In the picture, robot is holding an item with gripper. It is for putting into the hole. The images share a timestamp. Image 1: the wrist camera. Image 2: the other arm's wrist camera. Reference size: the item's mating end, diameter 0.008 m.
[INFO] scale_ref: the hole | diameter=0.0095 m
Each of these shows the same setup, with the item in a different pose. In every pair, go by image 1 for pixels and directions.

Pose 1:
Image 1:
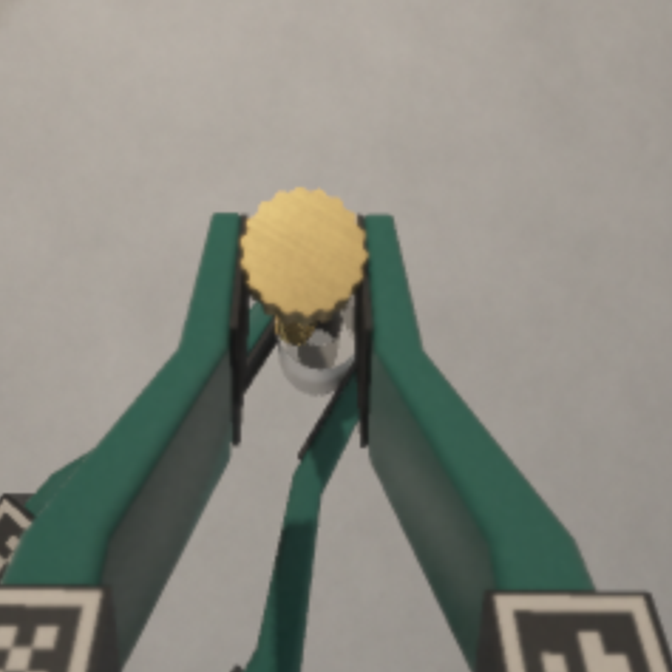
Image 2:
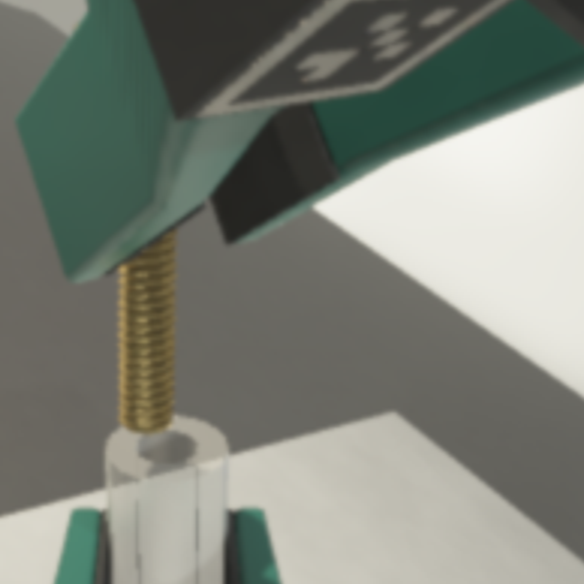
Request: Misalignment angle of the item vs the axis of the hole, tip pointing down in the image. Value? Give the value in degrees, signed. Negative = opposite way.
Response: 0
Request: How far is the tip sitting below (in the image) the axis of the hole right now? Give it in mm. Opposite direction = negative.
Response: +2.3
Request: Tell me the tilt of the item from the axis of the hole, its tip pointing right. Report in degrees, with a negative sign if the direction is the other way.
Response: -1
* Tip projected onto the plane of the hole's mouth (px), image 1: (295, 333)

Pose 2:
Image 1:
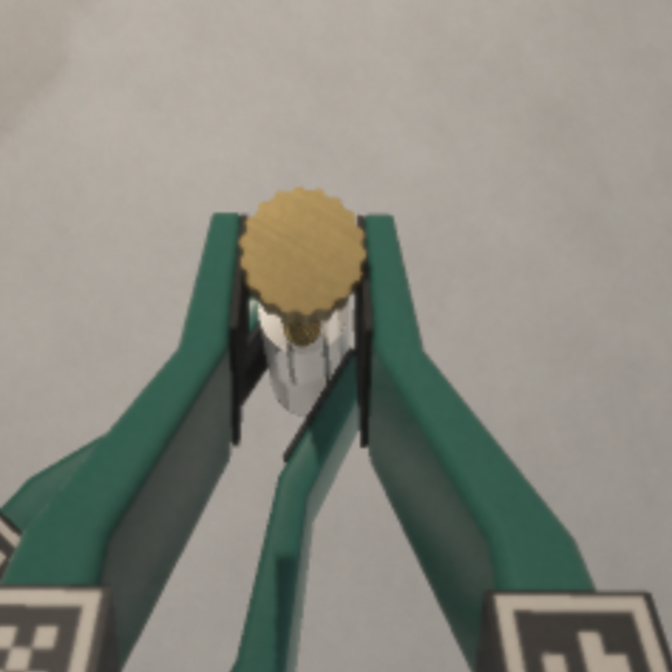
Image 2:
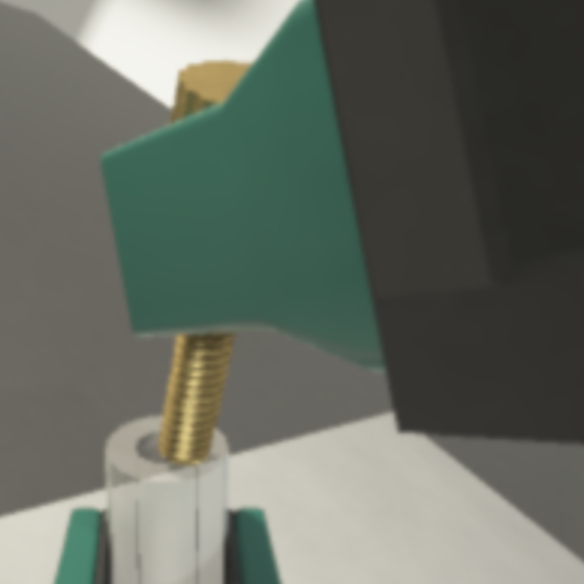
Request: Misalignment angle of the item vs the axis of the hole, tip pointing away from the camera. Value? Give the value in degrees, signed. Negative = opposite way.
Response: +12
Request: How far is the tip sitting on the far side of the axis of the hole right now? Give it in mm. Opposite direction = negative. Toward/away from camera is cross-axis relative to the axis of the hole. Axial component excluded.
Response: -4.6
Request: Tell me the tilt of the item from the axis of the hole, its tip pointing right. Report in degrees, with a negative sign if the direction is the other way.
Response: -1
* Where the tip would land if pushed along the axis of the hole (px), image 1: (302, 330)

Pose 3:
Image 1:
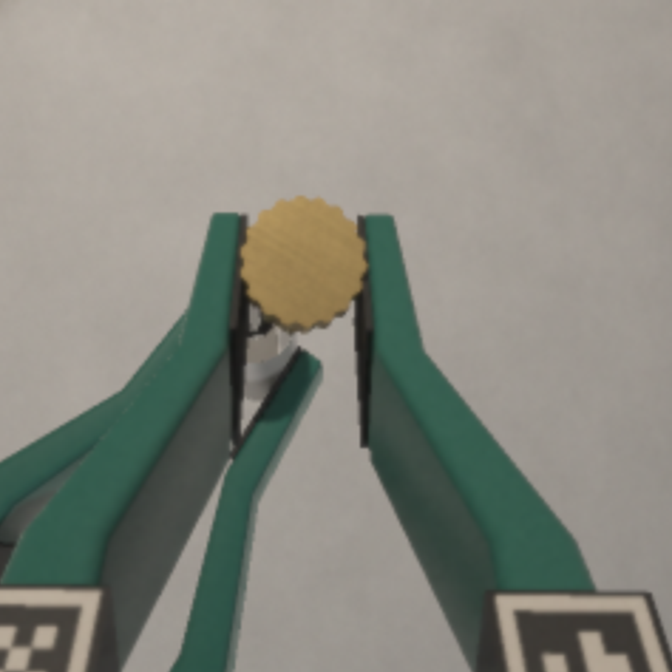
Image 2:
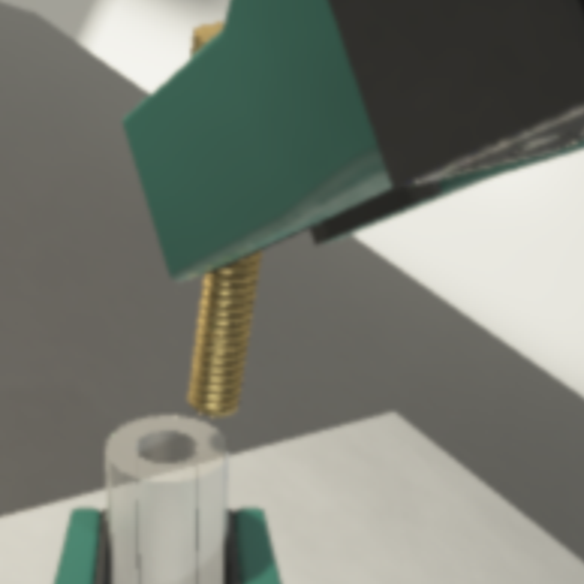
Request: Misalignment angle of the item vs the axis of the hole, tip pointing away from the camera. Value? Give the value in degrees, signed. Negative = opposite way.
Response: +8
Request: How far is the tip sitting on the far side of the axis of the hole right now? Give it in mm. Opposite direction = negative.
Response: -1.7
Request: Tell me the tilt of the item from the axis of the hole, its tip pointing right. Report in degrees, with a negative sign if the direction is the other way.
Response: -2
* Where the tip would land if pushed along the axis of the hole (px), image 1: (291, 320)

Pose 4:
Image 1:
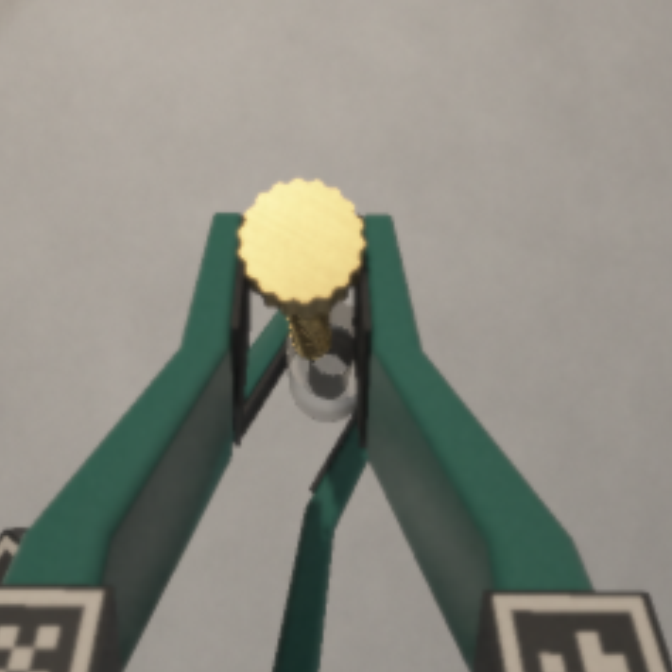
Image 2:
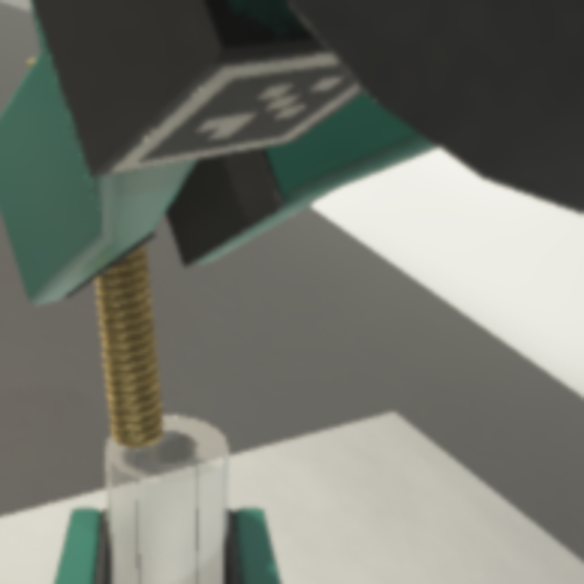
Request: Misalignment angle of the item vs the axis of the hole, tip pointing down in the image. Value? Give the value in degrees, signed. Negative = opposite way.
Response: +4
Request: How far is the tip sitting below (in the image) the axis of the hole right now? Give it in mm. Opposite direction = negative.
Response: -1.2
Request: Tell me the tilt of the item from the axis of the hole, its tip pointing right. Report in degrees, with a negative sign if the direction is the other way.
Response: +2
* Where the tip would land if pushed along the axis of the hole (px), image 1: (311, 342)

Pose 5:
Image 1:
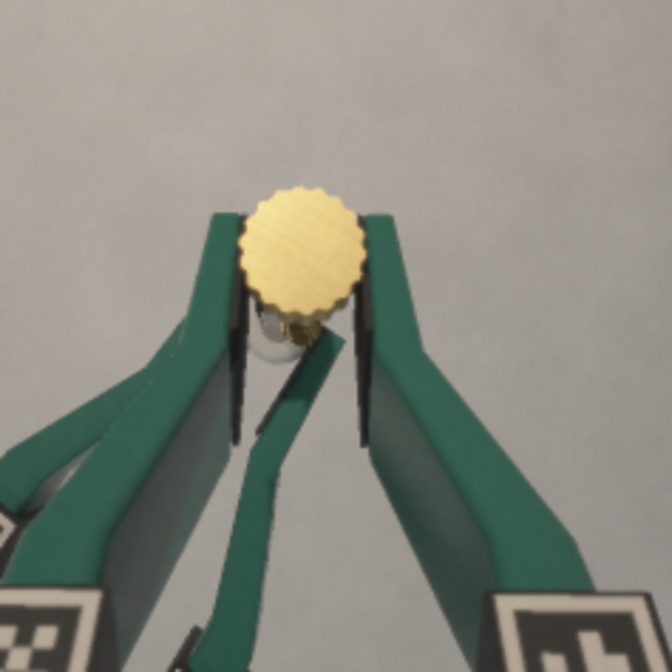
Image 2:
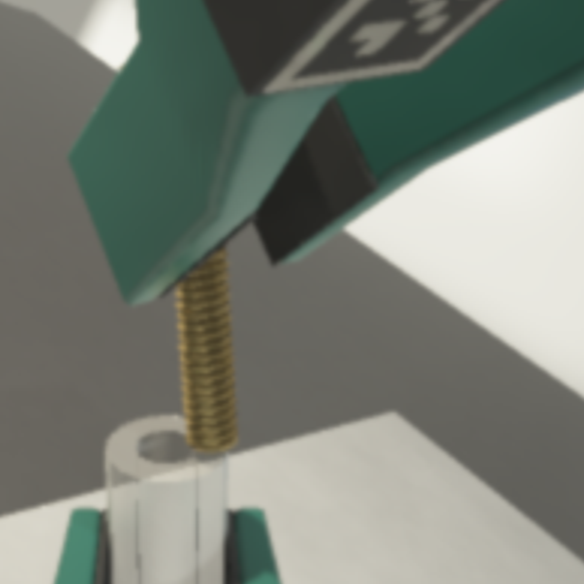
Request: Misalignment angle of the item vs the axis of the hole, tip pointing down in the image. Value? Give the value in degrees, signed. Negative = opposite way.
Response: +6
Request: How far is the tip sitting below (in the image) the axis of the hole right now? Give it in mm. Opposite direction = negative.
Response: +4.7
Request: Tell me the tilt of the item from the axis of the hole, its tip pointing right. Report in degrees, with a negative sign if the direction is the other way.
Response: 0
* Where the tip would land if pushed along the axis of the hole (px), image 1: (301, 327)
